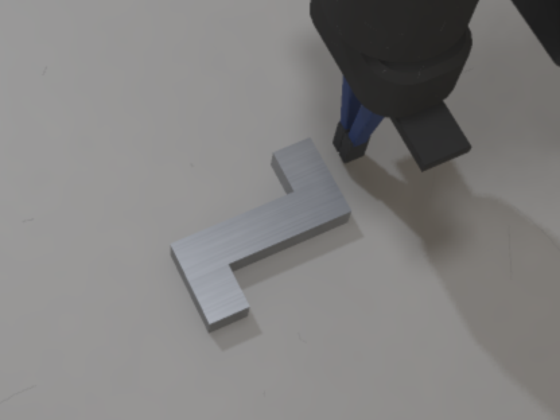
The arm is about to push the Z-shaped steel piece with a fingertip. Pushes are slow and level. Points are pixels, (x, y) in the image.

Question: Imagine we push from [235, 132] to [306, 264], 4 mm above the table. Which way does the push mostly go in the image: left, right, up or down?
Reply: down

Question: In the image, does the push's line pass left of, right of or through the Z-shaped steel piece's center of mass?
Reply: Right of it

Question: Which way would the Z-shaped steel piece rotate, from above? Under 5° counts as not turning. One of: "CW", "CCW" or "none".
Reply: CW
